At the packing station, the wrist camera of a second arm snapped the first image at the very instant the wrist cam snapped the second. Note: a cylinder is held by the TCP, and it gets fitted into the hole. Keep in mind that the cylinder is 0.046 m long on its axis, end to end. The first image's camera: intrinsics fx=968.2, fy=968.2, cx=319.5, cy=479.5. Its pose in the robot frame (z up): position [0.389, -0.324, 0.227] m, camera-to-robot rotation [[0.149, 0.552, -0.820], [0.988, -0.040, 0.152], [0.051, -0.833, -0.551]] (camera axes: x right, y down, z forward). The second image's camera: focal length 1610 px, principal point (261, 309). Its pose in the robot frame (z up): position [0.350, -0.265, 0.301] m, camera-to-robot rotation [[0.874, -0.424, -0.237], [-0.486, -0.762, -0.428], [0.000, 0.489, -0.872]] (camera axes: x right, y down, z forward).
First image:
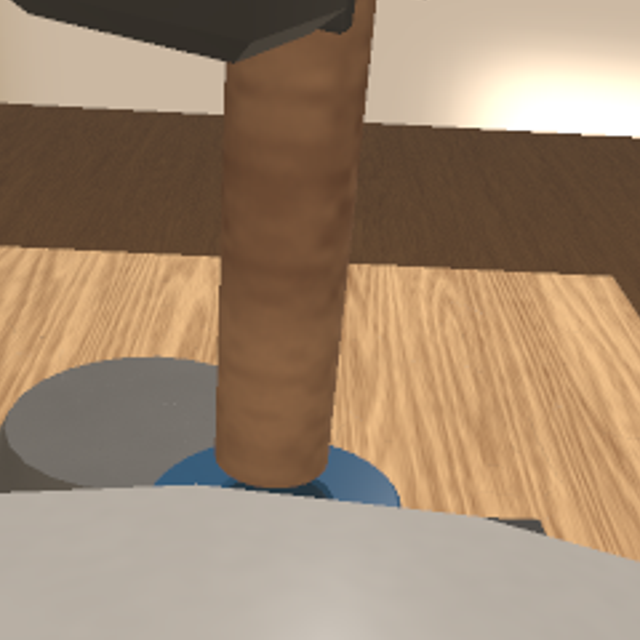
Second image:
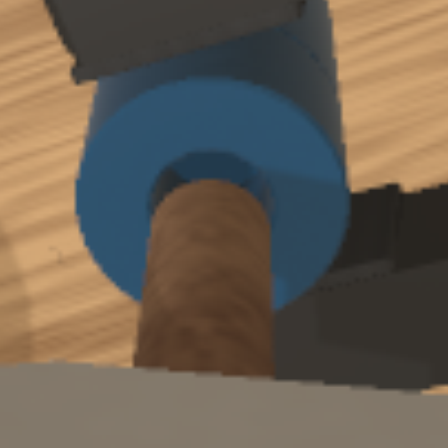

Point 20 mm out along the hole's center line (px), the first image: (267, 291)
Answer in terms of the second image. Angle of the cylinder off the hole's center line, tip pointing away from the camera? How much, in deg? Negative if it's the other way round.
5
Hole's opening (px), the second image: (212, 208)
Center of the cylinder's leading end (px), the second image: (210, 235)
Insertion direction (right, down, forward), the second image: [0.00, -0.53, 0.85]
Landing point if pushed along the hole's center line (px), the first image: (272, 500)
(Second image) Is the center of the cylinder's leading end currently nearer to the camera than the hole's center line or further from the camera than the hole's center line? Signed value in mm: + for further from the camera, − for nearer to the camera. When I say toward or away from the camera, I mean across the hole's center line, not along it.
0.0
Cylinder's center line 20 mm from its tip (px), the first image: (286, 235)
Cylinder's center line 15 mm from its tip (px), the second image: (206, 320)
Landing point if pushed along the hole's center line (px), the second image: (212, 207)
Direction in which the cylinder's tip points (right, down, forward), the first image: [-0.08, 0.82, 0.56]
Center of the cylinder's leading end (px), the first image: (271, 455)
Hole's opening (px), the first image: (272, 501)
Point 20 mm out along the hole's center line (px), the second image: (206, 336)
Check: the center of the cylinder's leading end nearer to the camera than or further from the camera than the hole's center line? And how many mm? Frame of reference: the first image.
0.0 mm
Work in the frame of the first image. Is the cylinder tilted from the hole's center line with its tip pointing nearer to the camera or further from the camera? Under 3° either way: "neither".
neither
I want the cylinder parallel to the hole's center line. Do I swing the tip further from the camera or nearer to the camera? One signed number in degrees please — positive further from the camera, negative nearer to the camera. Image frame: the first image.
-2
